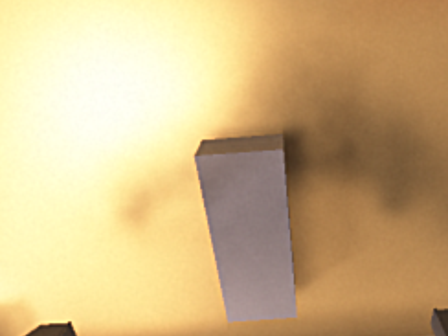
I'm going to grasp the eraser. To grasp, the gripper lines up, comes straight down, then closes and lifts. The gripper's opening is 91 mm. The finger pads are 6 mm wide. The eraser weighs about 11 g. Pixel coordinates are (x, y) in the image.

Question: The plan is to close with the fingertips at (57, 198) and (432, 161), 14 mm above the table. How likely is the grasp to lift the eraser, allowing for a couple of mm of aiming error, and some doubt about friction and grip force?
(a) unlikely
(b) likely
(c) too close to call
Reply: a
